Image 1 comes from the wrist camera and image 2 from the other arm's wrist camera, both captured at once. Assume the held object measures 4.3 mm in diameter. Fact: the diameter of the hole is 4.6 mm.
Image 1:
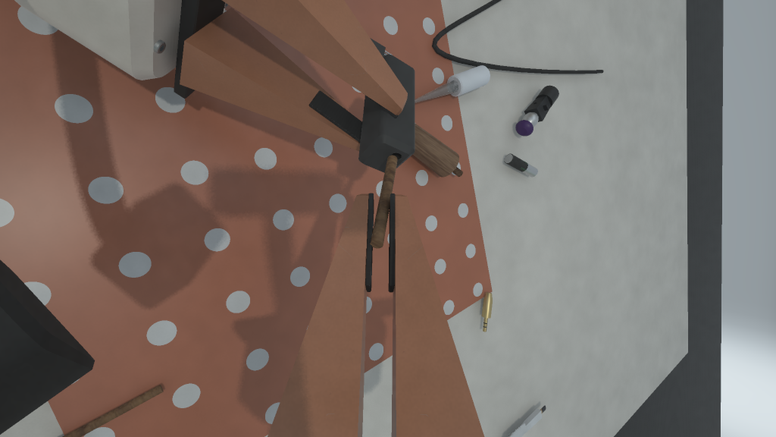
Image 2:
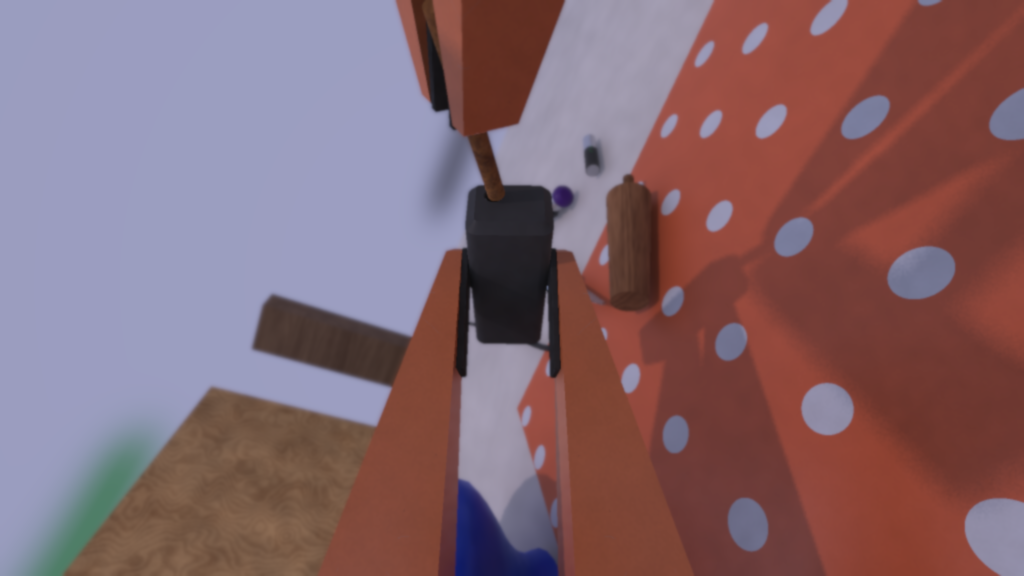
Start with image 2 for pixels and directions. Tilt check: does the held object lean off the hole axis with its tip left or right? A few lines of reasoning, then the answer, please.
Tip at [496, 194]
10 mm back along its center line: [487, 166]
If it were straight, that would be at [495, 159]
The difference has a component of 8.2 px left
At about 4.41 px/mm, that's 8.2 / 4.41 = 1.9 mm
Its rear end leans asin(1.9 / 10) = 11° that way, so its tip points right
Answer: Right

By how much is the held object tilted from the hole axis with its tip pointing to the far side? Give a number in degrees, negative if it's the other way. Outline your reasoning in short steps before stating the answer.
If it were straight, the held object would be seen about 50° from end-on
It's seen about 39° from end-on
Its rear end leans 50 - 39 = 11° to the near side, so its tip points to the far side
Answer: 11

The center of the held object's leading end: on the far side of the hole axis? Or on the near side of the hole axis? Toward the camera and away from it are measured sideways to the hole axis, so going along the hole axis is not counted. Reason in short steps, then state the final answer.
Image 2: tip at [496, 194], hole at [493, 195]
Image 1: tip at [392, 159], hole at [396, 156]
Let g be the gap along the axis, d the offset away from image 2's camera, and s the offset to the right in image 2
s ≈ 0.7 mm
In image 2 it looks 0.3 mm out along the axis: 0.77 g + 0.64 d = 0.3
In image 1 it looks -1.5 mm across the axis (right is positive): 0.86 d - 0.51 s = -1.5
Solving: g = 1.5 mm, d = -1.3 mm
Answer: Near side
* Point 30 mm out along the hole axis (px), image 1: [393, 218]
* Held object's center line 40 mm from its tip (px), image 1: [379, 229]
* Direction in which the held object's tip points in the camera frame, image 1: [0.12, -0.71, 0.69]
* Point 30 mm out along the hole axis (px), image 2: [490, 75]
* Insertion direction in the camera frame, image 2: [-0.01, 0.62, 0.78]
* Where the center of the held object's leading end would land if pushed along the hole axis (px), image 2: [496, 198]
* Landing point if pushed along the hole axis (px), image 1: [392, 156]
